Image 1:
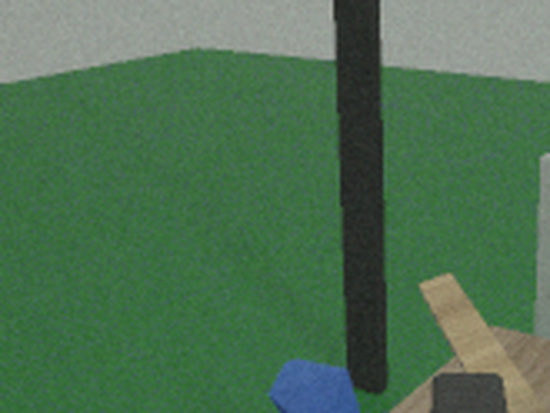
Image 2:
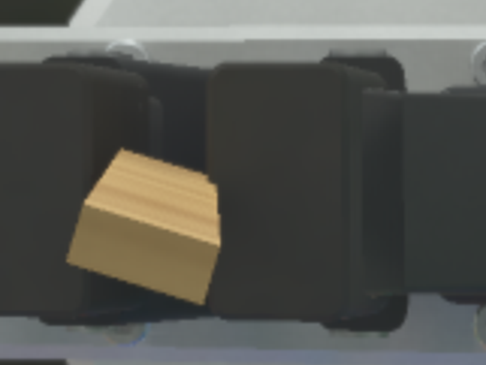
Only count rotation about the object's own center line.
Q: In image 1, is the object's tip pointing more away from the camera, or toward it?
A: away
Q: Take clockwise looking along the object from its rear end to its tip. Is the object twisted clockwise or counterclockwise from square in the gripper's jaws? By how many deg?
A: counterclockwise, 17.1°
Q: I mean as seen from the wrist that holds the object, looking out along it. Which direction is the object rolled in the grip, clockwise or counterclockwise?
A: counterclockwise
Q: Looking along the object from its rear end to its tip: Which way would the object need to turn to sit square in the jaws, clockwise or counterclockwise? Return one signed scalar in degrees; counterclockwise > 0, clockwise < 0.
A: -17.1
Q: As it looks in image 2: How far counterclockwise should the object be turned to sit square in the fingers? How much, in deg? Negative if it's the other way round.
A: 17.1
